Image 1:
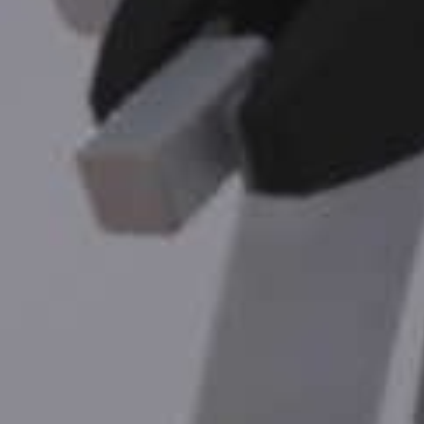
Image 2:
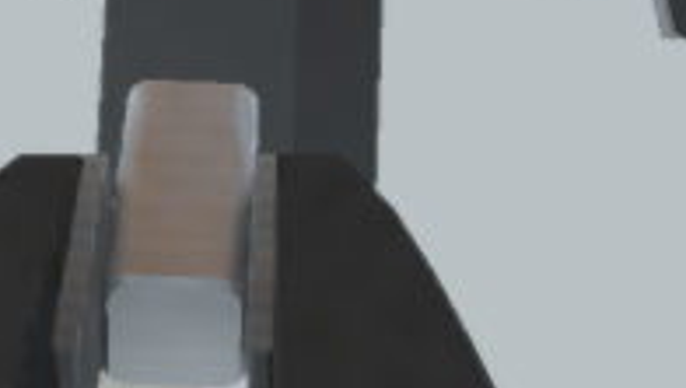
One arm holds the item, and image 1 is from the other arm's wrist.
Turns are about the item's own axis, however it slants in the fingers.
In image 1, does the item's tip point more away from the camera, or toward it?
Toward
